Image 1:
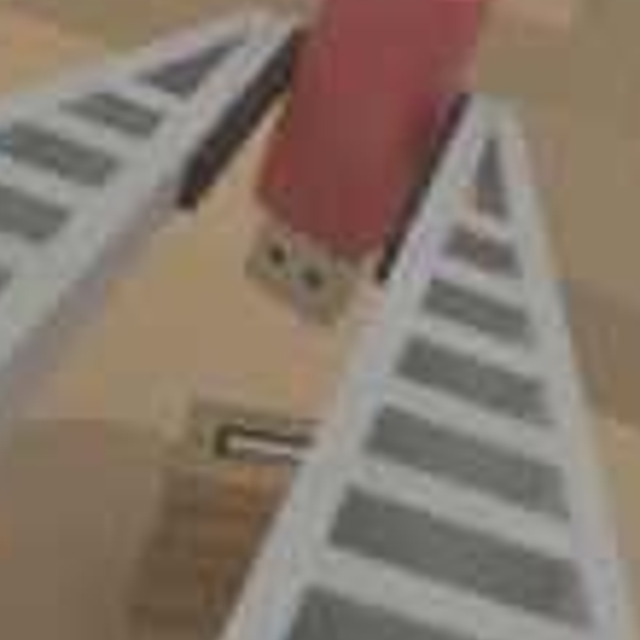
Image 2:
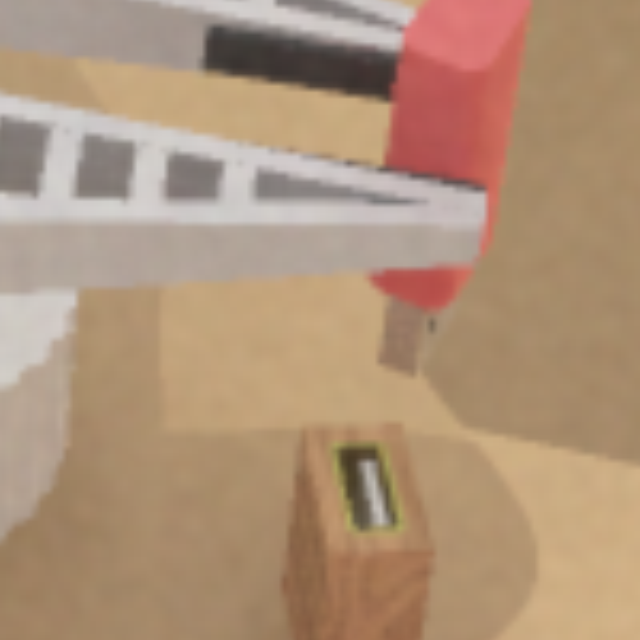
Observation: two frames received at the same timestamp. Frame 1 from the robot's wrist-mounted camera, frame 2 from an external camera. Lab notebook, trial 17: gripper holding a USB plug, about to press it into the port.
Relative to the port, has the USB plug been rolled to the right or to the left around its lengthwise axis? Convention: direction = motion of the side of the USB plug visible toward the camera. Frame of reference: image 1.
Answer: Left
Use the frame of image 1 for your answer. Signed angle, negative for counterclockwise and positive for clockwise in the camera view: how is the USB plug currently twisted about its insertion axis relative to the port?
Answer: 34°
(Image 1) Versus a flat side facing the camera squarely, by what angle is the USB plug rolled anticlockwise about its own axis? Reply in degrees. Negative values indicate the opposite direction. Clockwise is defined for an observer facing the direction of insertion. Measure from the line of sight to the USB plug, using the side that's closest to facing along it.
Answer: -25
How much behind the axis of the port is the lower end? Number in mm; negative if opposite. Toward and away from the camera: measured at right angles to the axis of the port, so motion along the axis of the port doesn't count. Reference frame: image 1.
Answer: 4
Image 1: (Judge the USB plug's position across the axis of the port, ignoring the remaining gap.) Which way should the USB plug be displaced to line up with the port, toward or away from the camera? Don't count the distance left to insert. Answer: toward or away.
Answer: toward
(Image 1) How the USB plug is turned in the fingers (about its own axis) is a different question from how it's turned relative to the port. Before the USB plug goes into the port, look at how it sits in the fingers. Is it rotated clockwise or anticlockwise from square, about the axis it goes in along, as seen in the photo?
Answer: It's rotated clockwise from square.
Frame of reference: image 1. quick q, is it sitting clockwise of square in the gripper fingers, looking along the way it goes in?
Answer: yes
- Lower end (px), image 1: (292, 296)
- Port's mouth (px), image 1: (270, 448)
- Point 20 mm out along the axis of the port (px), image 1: (320, 325)
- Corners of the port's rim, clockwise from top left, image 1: (219, 423), (324, 441), (321, 473), (212, 456)
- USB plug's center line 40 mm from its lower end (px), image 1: (403, 10)
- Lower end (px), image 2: (416, 339)
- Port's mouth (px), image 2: (366, 487)
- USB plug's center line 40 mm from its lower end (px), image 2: (459, 65)
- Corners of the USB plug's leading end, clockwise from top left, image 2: (419, 299), (456, 314), (414, 380), (376, 364)
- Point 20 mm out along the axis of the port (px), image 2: (384, 359)
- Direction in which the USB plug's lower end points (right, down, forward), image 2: [-0.04, 0.84, 0.54]
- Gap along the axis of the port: 19 mm
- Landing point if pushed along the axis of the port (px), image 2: (399, 463)
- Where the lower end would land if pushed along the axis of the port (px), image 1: (245, 416)
